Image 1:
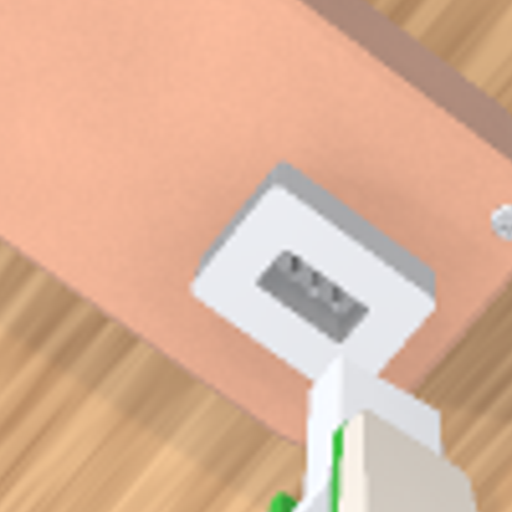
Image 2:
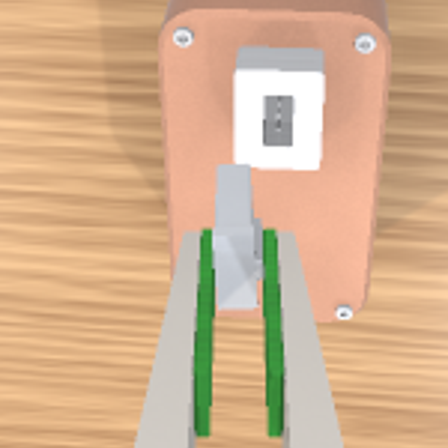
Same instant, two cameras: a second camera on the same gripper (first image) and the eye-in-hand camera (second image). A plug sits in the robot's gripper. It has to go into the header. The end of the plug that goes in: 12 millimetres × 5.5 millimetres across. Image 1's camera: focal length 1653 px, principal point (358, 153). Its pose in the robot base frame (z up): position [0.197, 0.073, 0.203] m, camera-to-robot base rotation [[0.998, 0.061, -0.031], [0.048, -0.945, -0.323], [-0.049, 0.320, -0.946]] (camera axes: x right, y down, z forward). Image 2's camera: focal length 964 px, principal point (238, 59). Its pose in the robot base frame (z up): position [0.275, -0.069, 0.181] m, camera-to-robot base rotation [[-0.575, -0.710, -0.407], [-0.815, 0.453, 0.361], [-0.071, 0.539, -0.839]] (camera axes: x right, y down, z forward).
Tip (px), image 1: (374, 401)
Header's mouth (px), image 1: (312, 296)
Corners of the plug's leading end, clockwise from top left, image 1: (339, 352), (441, 411), (409, 449), (307, 392)
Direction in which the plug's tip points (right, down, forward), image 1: [0.00, -0.44, 0.90]
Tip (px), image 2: (235, 193)
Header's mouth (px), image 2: (278, 121)
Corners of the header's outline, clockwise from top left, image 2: (263, 94), (294, 96), (292, 147), (263, 146)
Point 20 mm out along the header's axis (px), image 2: (274, 189)
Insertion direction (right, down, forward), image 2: [0.07, -0.54, 0.84]
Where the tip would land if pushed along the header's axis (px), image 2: (246, 96)
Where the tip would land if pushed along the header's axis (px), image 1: (384, 286)

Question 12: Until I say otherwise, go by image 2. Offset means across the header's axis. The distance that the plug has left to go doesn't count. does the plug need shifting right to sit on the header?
yes

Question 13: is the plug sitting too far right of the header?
no

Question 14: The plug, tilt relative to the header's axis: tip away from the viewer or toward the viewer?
Away

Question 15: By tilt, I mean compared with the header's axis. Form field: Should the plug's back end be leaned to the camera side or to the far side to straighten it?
The back end should be leaned 7° to the far side.

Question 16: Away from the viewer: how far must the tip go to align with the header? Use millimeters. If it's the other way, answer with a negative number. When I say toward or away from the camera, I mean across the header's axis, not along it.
+5.2

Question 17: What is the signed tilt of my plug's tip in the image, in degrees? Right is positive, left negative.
-4°

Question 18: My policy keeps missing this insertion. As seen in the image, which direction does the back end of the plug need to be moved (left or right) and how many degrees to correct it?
Left, 4 degrees

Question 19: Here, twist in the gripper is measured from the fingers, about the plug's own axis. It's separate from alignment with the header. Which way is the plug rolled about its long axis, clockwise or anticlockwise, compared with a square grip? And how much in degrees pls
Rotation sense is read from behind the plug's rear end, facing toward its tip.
3° anticlockwise

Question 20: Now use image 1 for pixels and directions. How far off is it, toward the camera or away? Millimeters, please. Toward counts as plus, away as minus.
+2.5 mm

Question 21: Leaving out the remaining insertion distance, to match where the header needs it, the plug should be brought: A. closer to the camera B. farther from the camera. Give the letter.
B
